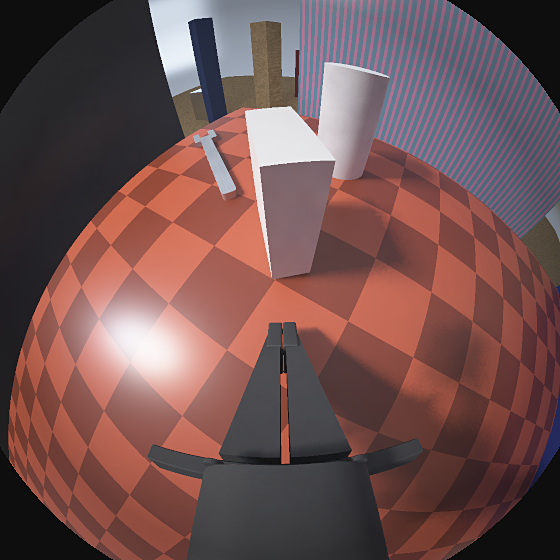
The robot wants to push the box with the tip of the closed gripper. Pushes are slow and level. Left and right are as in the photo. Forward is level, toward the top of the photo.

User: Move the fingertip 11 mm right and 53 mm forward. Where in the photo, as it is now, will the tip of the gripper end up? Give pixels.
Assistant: (298, 255)

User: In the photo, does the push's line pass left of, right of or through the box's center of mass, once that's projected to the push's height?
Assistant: Right of it

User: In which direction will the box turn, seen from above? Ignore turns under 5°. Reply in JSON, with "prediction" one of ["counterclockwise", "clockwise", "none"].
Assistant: {"prediction": "counterclockwise"}

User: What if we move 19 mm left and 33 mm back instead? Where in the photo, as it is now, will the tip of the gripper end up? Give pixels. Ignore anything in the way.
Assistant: (247, 392)

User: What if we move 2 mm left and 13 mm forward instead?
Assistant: (279, 314)

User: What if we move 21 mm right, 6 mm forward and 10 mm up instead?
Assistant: (322, 320)

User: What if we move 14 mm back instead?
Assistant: (282, 360)

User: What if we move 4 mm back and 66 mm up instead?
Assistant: (281, 312)
